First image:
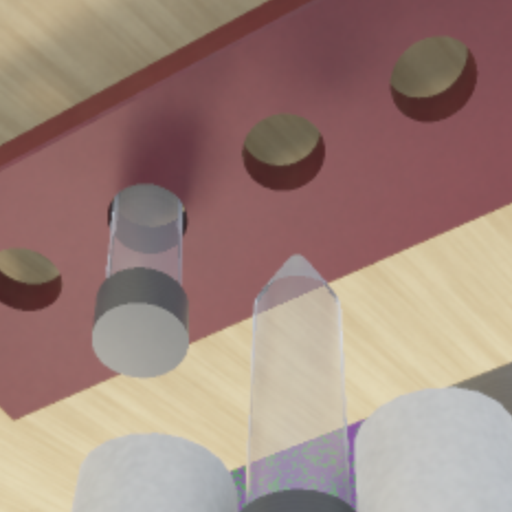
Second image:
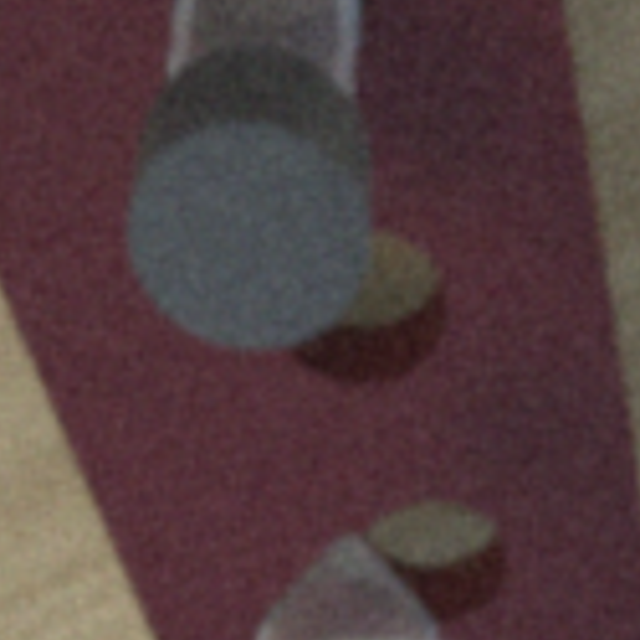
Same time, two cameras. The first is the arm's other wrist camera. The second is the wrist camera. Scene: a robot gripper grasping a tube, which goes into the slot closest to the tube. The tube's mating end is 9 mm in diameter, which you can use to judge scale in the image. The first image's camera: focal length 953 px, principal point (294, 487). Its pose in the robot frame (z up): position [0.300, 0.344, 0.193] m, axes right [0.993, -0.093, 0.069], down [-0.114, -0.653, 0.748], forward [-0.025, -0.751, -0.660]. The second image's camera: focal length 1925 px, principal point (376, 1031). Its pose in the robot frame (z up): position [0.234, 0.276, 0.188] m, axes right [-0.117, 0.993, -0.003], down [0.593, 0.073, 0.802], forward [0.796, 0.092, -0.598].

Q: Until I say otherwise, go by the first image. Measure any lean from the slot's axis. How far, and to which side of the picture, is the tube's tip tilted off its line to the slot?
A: 4.0° to the right
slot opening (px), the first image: (283, 153)
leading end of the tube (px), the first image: (297, 263)
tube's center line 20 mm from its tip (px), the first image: (297, 392)
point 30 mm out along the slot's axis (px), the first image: (301, 305)
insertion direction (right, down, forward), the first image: [-0.07, -0.75, 0.66]
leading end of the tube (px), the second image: (349, 554)
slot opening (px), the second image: (361, 311)
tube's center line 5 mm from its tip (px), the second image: (348, 613)
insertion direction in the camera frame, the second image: [0.00, -0.80, 0.60]
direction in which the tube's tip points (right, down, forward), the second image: [0.00, -0.76, 0.65]
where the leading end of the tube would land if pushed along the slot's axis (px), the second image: (354, 310)
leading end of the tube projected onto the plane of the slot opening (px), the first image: (284, 156)
